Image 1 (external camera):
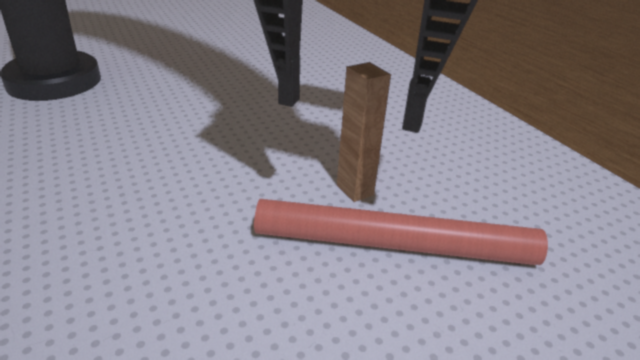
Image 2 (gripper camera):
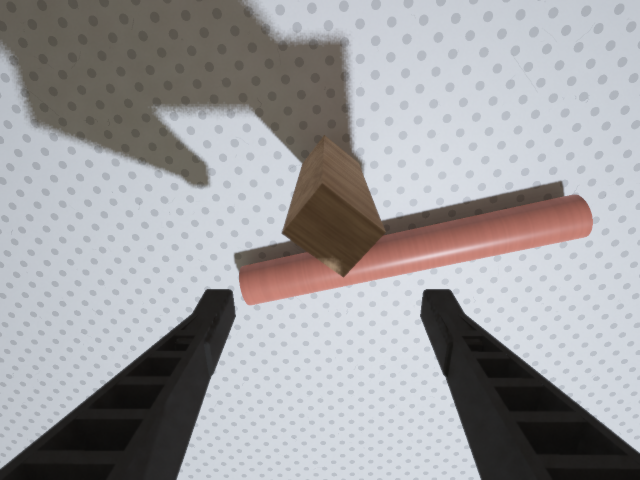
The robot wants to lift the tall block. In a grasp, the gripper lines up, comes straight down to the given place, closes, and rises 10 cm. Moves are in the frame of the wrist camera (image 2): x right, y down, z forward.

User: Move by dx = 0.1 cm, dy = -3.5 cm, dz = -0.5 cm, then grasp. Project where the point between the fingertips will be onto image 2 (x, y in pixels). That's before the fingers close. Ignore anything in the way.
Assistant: [329, 205]

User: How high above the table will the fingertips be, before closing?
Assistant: 7.2 cm

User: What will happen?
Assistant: It's held firmly, and lifts cleanly.

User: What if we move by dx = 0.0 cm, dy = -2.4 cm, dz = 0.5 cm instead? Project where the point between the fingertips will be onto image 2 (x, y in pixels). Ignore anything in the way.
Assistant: [327, 236]

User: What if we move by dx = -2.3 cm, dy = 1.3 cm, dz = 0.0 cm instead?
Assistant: [265, 337]

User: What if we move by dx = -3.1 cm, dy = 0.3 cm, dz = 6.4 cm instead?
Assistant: [268, 288]

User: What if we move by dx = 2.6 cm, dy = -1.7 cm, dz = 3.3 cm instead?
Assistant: [383, 253]
